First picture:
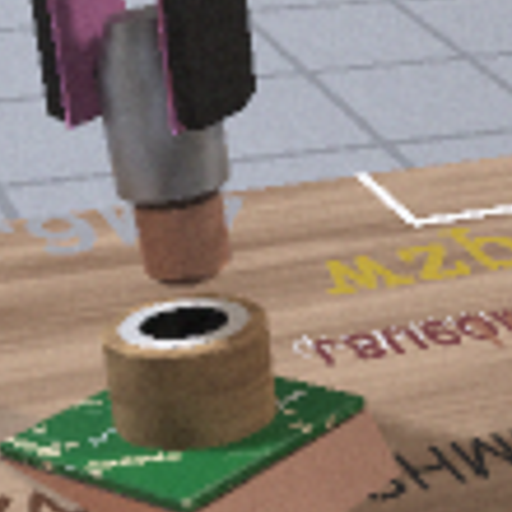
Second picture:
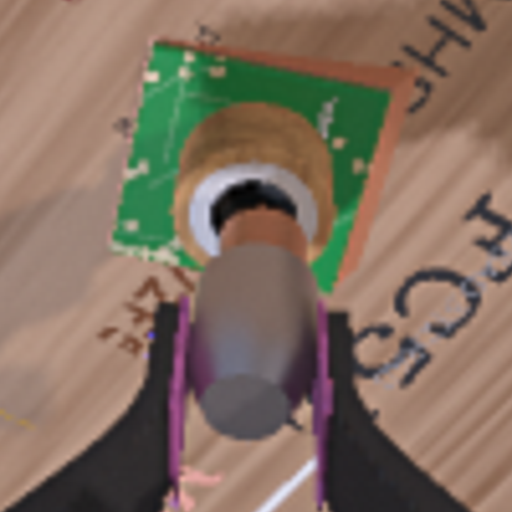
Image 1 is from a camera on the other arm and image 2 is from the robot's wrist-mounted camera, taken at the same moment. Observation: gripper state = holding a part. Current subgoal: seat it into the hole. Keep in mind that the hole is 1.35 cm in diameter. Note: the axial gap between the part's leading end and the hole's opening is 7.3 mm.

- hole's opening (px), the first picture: [183, 322]
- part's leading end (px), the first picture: [190, 275]
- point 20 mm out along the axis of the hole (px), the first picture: [166, 193]
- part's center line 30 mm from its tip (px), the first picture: [154, 74]
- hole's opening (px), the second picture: [253, 217]
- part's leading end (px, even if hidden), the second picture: [264, 238]
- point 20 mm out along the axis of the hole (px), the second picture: [250, 291]
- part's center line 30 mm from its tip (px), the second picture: [250, 364]
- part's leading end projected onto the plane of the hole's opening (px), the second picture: [264, 213]
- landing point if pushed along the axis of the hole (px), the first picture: [196, 322]

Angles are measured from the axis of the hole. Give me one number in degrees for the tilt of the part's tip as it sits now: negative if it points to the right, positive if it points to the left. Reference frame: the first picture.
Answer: -3°

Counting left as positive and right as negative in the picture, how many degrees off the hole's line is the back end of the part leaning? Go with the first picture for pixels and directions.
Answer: 3°
